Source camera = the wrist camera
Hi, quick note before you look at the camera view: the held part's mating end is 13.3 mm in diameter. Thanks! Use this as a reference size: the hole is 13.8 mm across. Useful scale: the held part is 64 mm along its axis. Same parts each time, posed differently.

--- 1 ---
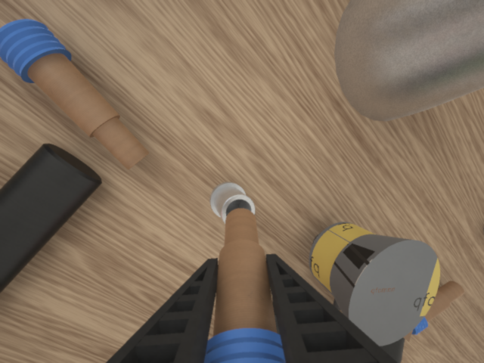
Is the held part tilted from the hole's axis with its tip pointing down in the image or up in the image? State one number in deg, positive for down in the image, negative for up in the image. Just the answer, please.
-18
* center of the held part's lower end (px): (240,219)
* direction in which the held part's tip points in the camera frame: [-0.04, -0.50, 0.86]

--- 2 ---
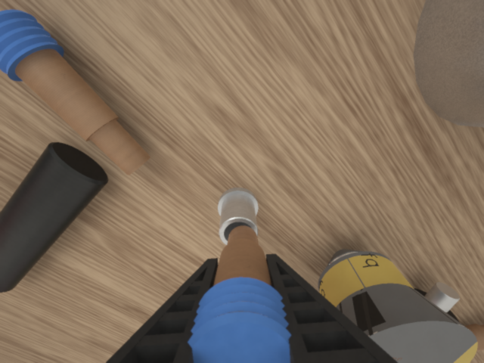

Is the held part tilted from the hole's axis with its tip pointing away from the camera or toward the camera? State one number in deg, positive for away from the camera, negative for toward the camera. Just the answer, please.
+19
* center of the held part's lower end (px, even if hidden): (242,239)
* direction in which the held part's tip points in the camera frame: [0.00, -0.13, 0.99]

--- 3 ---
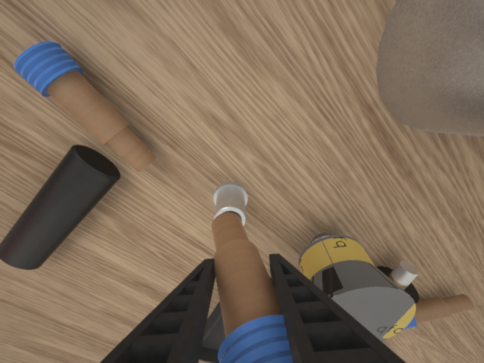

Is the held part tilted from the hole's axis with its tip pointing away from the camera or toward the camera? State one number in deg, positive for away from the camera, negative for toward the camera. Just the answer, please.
+5
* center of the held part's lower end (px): (226,224)
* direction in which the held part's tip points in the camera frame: [-0.24, -0.42, 0.87]

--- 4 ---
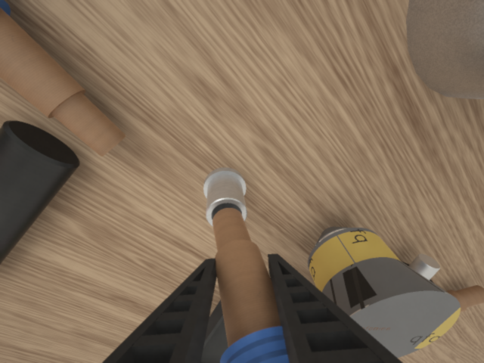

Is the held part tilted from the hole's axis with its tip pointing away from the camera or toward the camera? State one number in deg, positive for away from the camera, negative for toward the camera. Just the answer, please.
-1
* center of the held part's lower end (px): (227,219)
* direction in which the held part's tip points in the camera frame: [-0.23, -0.52, 0.82]

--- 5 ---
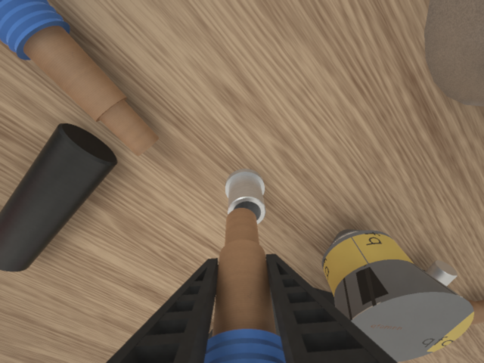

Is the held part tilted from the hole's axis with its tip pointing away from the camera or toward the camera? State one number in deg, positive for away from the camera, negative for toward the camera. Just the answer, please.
0
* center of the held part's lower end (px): (241,219)
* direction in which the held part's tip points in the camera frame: [-0.03, -0.51, 0.86]

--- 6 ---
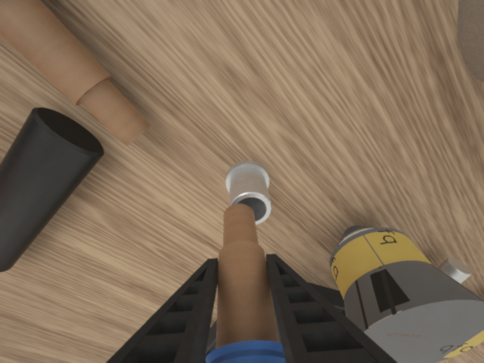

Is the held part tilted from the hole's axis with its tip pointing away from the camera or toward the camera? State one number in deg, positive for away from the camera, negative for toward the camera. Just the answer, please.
-5
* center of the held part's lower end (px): (238,214)
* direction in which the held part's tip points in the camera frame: [-0.07, -0.60, 0.80]

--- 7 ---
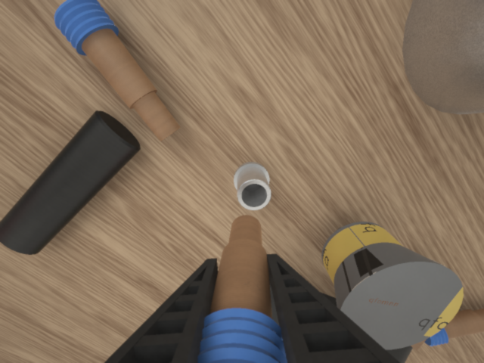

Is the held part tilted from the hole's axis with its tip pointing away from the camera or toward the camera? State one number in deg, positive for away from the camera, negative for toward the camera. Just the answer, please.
+2
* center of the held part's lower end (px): (246,227)
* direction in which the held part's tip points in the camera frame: [0.04, -0.36, 0.93]

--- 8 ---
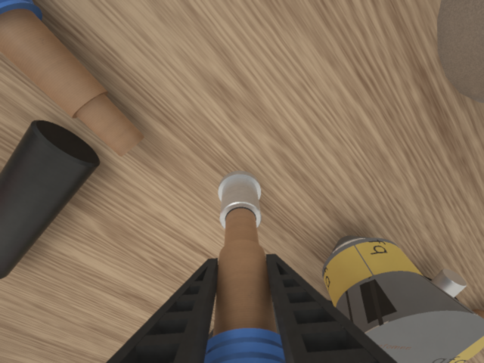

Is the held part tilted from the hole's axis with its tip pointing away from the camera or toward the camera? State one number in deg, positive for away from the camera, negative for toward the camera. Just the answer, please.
0
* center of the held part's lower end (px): (240,219)
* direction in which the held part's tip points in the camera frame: [-0.04, -0.50, 0.86]
